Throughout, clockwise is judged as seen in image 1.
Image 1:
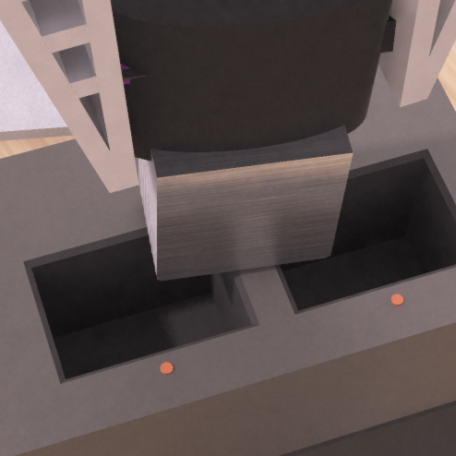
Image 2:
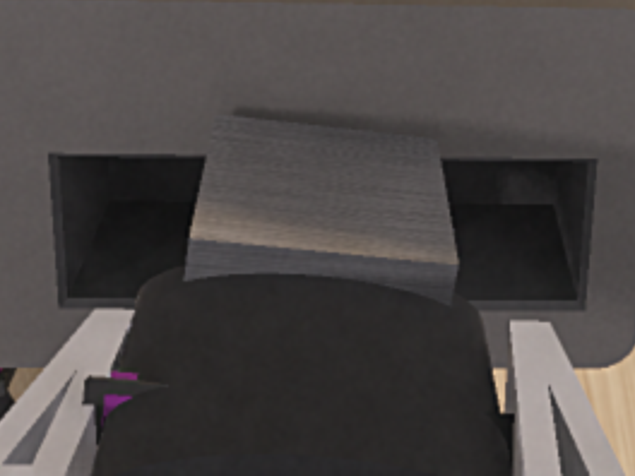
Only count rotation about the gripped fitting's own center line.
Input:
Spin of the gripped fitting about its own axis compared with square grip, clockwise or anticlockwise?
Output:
clockwise
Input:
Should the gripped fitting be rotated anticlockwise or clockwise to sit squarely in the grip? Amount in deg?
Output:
8° anticlockwise
